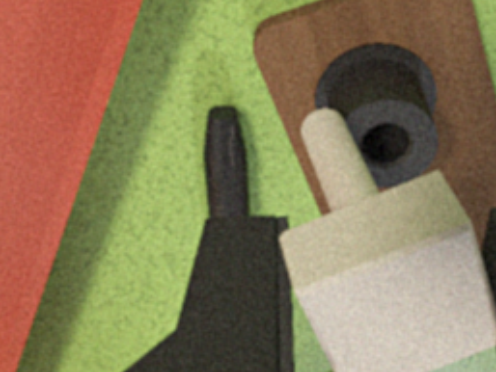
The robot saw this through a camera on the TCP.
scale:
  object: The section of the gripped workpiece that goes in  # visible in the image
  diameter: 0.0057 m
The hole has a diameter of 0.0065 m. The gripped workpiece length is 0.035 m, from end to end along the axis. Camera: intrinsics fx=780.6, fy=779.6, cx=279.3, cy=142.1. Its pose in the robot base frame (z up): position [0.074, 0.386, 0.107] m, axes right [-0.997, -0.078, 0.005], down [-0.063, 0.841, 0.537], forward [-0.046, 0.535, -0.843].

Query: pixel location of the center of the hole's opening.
[385, 145]
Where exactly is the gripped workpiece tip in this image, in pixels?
[322, 128]
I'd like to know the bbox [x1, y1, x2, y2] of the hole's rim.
[362, 125, 409, 165]
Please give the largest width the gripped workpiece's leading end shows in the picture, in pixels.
44 px
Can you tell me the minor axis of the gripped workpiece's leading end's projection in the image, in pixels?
37 px
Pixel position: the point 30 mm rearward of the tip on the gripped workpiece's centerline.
[390, 282]
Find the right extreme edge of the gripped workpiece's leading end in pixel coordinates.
[343, 123]
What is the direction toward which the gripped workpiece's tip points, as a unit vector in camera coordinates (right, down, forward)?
[-0.17, -0.52, 0.84]
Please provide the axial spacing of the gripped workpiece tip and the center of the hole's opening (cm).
0.35 cm
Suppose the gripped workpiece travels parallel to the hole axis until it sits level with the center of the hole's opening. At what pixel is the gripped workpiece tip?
[321, 114]
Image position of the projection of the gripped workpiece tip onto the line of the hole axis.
[388, 160]
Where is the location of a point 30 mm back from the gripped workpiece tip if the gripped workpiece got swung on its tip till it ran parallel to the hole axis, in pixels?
[338, 289]
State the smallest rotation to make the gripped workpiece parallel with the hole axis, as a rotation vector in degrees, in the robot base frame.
[-2, 10, 0]
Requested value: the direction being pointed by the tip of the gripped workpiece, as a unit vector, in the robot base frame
[0.17, 0.03, -0.99]
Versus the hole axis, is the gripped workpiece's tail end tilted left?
no
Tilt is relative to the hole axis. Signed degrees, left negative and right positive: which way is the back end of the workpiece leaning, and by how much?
+10°
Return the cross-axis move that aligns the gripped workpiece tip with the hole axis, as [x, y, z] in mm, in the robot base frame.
[-9.3, 4.3, 0.0]
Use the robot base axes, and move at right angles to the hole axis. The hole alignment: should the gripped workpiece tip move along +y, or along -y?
+y
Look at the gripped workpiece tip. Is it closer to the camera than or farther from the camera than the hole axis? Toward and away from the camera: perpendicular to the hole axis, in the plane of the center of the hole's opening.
closer
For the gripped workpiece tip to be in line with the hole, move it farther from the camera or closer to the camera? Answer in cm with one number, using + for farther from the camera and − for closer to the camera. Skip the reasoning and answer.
+0.65
